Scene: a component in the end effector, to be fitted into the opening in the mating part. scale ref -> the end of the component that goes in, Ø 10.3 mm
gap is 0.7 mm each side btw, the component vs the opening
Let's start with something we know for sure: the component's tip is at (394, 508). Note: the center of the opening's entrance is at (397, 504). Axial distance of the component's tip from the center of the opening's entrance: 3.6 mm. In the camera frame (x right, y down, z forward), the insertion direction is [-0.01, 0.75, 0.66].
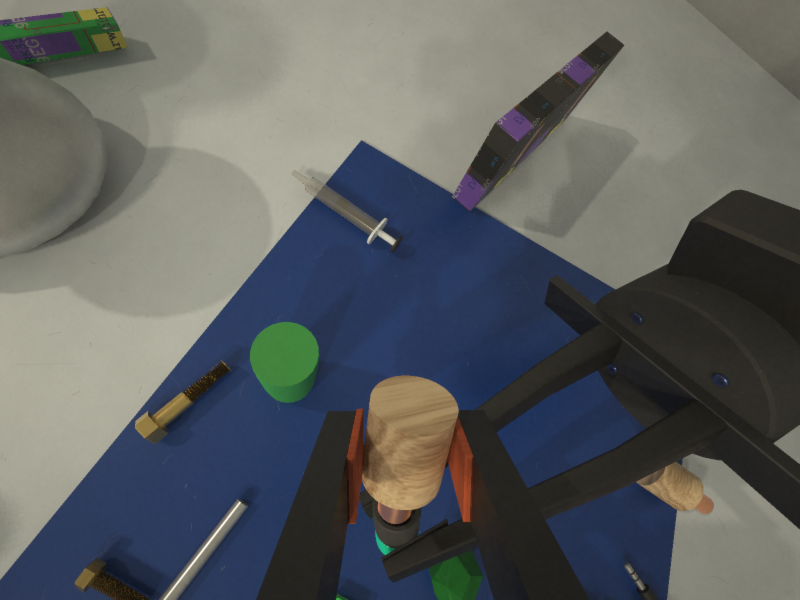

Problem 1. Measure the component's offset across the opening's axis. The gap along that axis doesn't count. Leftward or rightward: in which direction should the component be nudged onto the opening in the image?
Rightward
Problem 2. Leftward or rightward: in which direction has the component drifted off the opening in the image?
Leftward
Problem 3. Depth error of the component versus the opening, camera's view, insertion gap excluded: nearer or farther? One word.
nearer
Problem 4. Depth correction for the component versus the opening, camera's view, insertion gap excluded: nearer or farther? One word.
farther
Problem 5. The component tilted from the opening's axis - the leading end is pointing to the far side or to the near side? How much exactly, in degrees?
Near side, 18.0°
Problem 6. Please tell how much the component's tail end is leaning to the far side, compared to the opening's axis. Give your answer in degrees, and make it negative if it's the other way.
18.0
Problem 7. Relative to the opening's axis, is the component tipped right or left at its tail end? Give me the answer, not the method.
Right
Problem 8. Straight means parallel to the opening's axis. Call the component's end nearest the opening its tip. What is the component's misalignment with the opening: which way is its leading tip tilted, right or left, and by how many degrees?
Left, 7.5 degrees
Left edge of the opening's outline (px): (378, 504)
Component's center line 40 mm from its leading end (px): (414, 402)
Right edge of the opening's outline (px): (415, 504)
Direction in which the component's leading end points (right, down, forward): [-0.14, 0.91, 0.39]
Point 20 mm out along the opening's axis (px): (397, 477)
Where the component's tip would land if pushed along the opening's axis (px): (394, 512)
